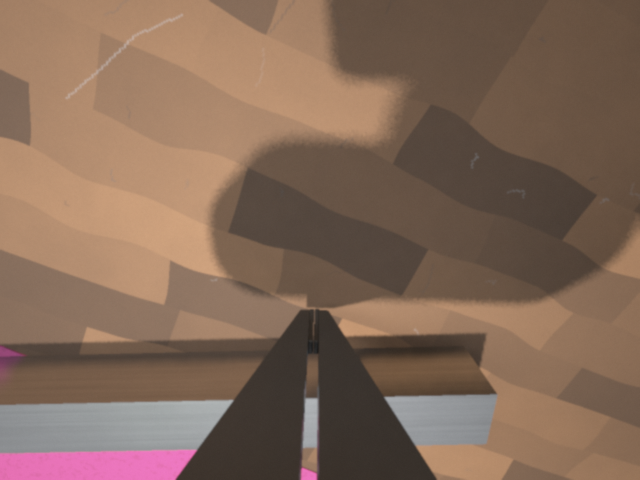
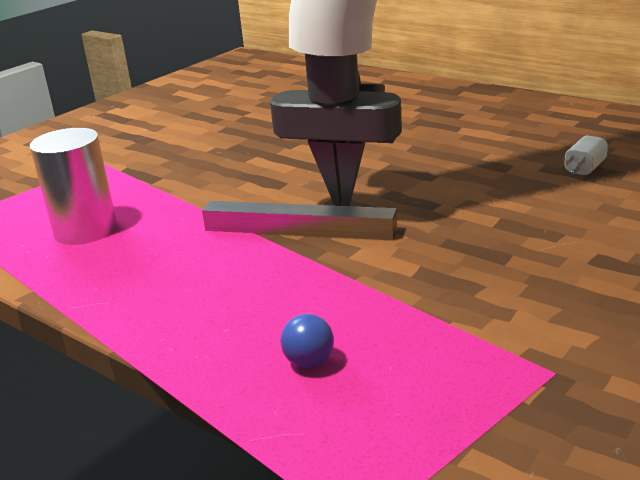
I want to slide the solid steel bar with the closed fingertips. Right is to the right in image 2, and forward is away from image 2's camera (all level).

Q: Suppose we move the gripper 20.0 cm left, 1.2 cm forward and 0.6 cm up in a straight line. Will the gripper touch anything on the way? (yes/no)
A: yes
